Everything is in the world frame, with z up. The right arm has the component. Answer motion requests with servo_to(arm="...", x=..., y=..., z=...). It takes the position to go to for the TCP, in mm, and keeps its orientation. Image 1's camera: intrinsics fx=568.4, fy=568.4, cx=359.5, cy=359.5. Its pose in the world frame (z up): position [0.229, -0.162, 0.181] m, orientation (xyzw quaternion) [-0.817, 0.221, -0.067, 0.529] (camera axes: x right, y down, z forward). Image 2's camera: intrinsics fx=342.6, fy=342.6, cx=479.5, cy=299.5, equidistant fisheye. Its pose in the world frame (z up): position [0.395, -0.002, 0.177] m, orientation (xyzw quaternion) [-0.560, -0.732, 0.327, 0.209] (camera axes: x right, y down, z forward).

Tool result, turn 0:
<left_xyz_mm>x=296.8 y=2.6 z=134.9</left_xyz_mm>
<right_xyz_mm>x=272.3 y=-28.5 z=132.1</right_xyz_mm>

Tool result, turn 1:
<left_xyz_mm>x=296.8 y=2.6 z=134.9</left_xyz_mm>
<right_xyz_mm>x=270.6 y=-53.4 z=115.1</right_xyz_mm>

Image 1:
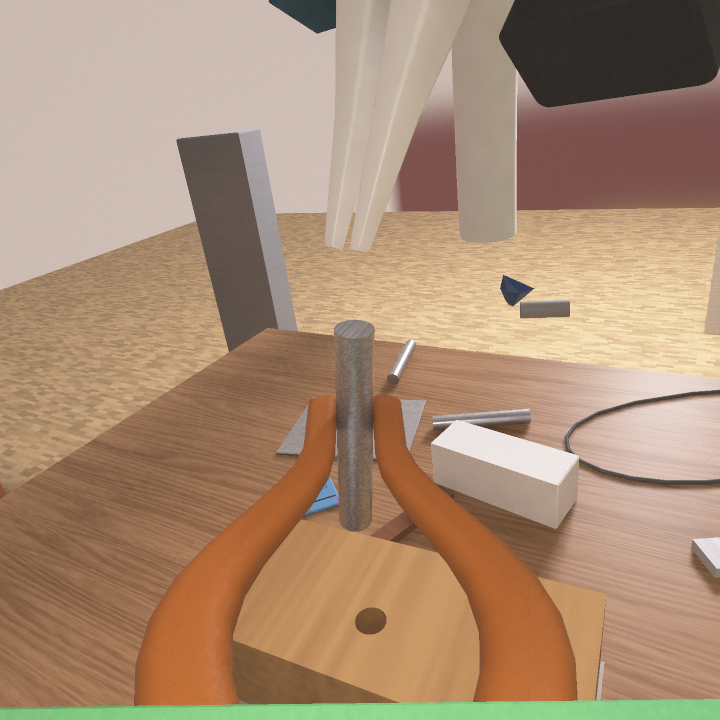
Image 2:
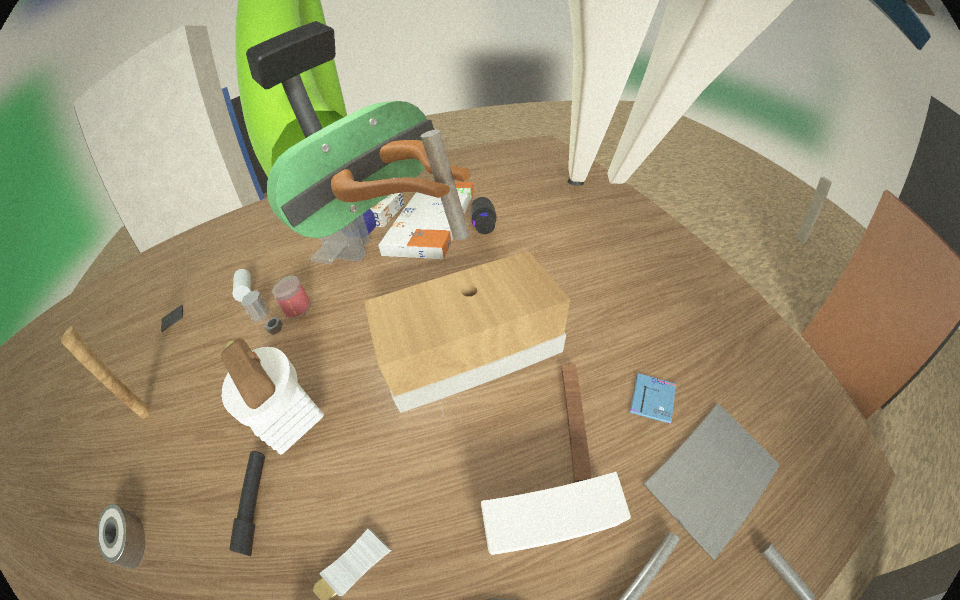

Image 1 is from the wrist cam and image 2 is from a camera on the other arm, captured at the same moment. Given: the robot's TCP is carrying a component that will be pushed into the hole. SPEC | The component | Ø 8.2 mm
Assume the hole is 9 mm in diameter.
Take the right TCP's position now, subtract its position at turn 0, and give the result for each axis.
x=-1.7 y=-24.9 z=-17.0
